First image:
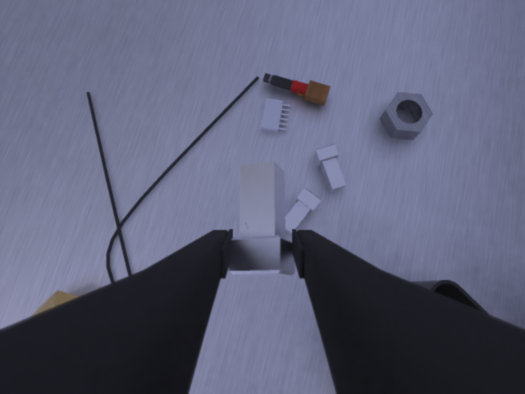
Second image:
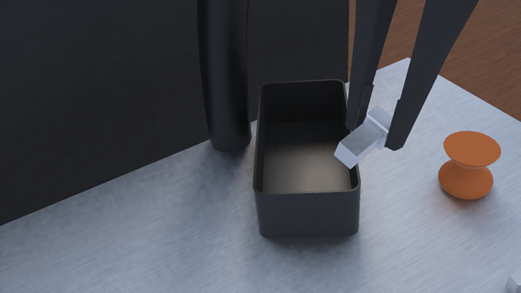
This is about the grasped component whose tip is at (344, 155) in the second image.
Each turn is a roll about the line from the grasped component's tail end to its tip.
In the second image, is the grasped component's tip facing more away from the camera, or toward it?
Toward
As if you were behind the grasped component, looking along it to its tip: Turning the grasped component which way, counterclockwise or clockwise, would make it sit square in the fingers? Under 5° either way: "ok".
Clockwise
